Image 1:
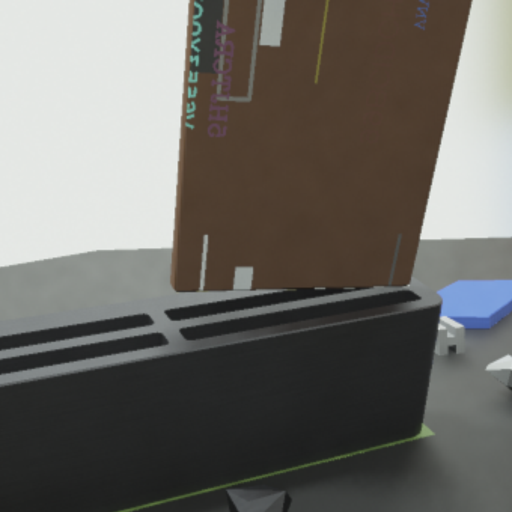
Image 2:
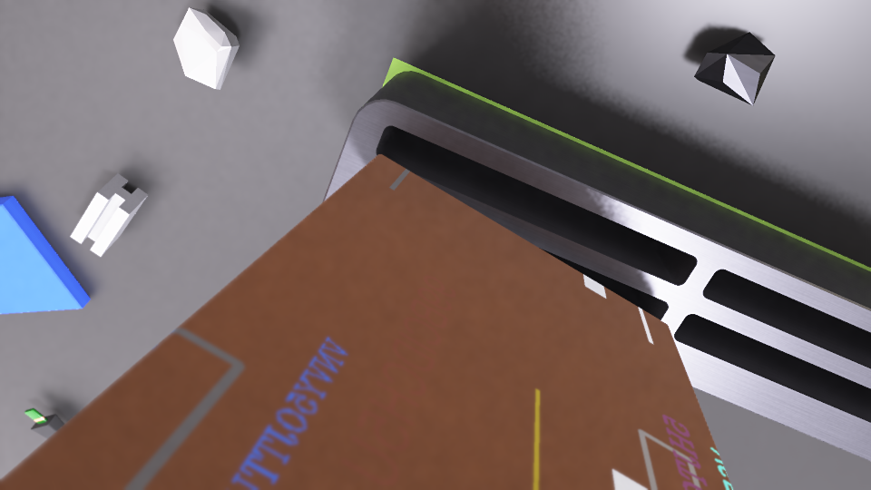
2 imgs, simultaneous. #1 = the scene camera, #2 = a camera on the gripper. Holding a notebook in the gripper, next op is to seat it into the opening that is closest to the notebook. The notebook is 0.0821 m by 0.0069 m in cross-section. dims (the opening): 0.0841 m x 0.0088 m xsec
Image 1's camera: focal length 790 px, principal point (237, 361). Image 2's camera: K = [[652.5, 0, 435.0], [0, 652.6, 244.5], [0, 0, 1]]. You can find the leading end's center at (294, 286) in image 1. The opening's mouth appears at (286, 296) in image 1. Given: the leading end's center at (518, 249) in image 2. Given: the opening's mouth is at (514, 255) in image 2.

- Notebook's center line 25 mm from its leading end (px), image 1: (305, 212)
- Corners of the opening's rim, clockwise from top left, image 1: (162, 310), (386, 274), (400, 283), (171, 321)
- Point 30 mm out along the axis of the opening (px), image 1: (291, 209)
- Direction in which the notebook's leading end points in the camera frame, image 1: [-0.10, 0.88, 0.47]
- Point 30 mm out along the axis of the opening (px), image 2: (518, 310)
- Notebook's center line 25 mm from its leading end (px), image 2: (514, 290)
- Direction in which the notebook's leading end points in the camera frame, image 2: [0.16, -0.33, 0.93]
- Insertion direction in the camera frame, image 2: [0.08, -0.37, 0.92]
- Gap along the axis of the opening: 5.0 mm
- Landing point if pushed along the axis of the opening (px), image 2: (517, 242)
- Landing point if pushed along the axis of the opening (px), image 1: (293, 300)
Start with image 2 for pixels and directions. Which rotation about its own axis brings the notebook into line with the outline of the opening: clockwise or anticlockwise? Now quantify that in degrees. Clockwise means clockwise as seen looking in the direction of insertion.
6 degrees anticlockwise
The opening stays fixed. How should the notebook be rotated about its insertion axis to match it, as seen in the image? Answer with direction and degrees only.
counterclockwise 6 degrees
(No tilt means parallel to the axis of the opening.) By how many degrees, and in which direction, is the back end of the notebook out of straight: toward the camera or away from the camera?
3°, toward the camera
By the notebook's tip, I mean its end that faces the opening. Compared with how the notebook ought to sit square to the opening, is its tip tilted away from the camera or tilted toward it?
Away from the camera
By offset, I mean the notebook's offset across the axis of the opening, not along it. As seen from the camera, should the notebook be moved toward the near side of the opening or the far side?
far
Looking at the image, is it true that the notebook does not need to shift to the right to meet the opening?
Yes
